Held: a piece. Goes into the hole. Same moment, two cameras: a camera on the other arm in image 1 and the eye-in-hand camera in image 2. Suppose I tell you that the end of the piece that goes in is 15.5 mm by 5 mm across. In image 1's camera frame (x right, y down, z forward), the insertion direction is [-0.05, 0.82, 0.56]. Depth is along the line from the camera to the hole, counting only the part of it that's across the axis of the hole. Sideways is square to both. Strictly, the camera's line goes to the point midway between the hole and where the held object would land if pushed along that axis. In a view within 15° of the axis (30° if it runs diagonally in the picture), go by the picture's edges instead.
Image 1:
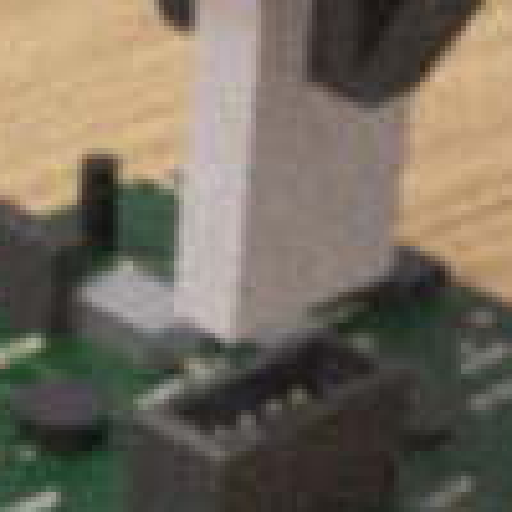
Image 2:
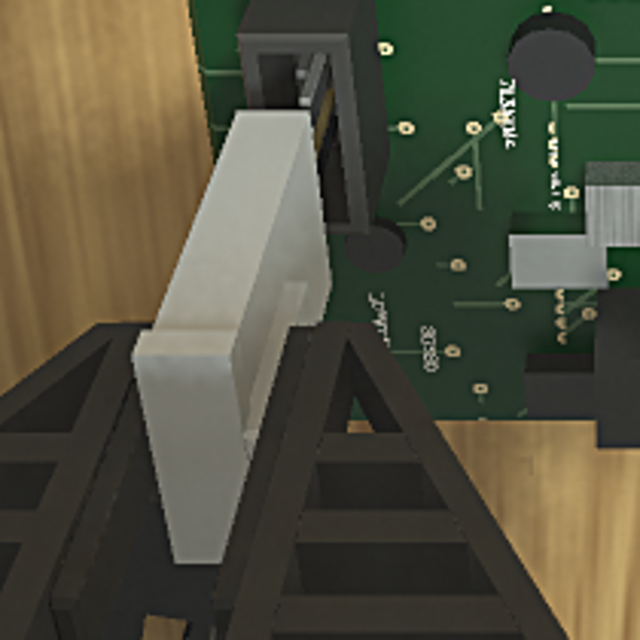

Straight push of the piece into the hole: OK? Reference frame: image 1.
Yes. It's lined up and straight, so push it straight in.
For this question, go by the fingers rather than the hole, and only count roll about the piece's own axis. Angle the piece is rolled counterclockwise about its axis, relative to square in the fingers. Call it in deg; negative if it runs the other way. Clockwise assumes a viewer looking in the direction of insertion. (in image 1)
0
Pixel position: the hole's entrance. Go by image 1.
(275, 387)
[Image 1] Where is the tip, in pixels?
(284, 296)
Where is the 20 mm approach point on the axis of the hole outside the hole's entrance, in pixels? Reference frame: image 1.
(303, 103)
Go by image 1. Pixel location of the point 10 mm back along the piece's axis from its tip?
(298, 152)
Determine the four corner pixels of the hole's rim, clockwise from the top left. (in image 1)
(162, 410), (324, 336), (384, 365), (223, 441)
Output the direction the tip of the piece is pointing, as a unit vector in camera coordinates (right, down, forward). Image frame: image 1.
[-0.05, 0.82, 0.56]
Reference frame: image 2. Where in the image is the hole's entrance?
(304, 141)
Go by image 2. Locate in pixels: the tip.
(286, 197)
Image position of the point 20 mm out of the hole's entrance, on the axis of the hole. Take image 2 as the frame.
(244, 328)
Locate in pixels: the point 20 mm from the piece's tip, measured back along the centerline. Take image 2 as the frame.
(219, 405)
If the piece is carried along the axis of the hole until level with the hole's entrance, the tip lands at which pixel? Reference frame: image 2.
(304, 141)
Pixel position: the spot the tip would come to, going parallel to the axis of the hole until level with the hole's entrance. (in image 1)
(275, 387)
